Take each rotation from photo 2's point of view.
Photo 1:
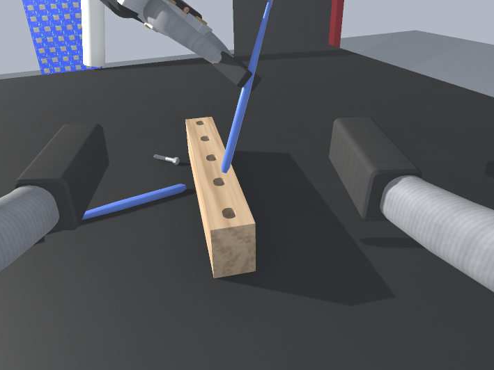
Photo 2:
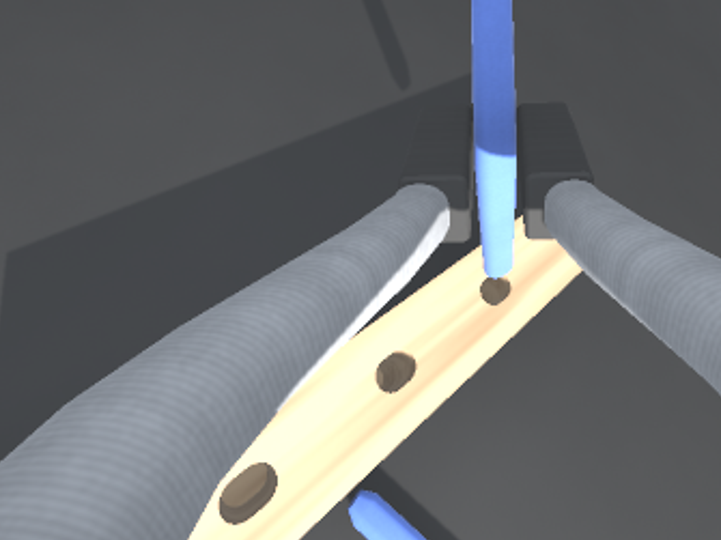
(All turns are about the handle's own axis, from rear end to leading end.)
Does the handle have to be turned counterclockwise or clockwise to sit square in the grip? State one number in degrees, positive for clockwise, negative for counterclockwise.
19
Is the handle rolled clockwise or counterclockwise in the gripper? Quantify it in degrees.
19° counterclockwise
